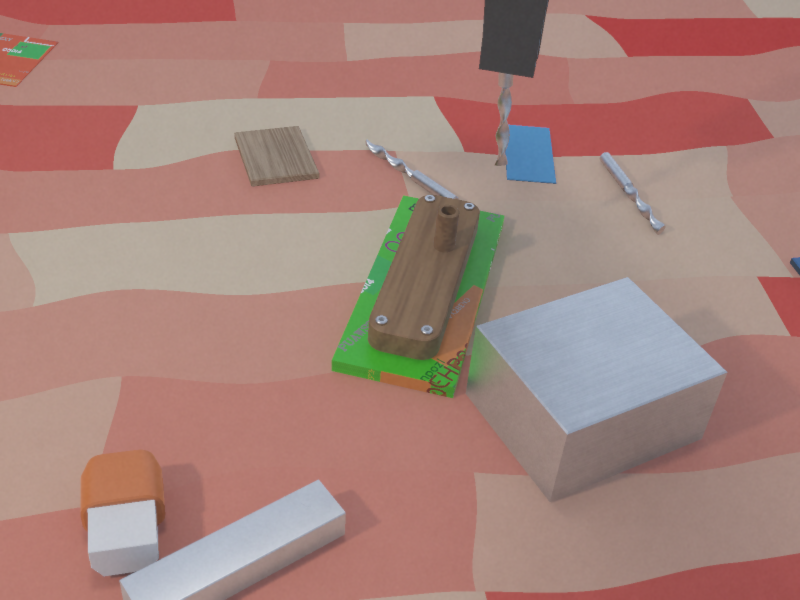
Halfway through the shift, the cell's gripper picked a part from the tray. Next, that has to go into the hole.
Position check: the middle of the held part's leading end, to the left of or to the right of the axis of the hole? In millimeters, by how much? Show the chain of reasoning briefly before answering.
Lower end at (501, 164), hole at (448, 210)
Gap along the axis ≈ 13.7 mm
Pushed straight in, it lands at (497, 190)
Its miss has a component of 45.4 px right
Scale that way ≈ 2.3 px/mm
Offset = 45.4 / 2.3 = 19.7 mm
Answer: right, 19.7 mm
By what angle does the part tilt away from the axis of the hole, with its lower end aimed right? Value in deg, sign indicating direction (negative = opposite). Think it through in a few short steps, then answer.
Lower end at (501, 164)
30 mm back along its center line: (504, 99)
If it were straight, that would be at (510, 103)
The difference has a component of 6.2 px left
At about 2.41 px/mm, that's 6.2 / 2.41 = 2.6 mm
Its tail end leans asin(2.6 / 30) = 5° that way, so its lower end points right
Answer: 5
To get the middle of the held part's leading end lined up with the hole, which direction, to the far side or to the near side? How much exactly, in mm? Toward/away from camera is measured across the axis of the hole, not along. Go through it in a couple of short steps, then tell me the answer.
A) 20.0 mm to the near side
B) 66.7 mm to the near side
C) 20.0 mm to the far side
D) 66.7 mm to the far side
Lower end at (501, 164), hole at (448, 210)
Gap along the axis ≈ 13.7 mm
Pushed straight in, it lands at (497, 190)
Its miss has a component of 26.4 px to the far side
Scale that way ≈ 1.32 px/mm
Offset = 26.4 / 1.32 = 20.0 mm
Answer: A
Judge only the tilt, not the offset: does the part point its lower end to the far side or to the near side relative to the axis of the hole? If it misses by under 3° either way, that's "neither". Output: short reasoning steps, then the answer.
Lower end at (501, 164)
30 mm back along its center line: (504, 99)
If it were straight, that would be at (510, 103)
The difference has a component of 3.6 px to the far side
At about 1.2 px/mm, that's 3.6 / 1.2 = 3.0 mm
Its tail end leans asin(3.0 / 30) = 6° that way, so its lower end points to the near side
Answer: near side
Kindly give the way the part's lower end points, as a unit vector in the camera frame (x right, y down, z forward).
[0.00, 0.83, 0.56]
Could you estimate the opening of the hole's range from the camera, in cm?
44.3 cm
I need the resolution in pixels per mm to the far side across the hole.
1.4
